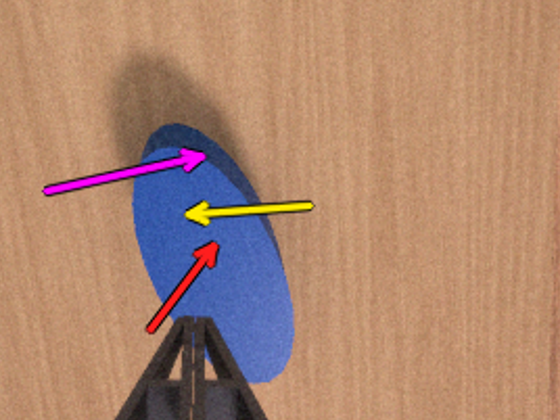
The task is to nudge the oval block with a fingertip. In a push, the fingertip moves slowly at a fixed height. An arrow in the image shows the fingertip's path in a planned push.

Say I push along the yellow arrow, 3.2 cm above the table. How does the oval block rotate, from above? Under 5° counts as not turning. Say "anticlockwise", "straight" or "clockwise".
anticlockwise
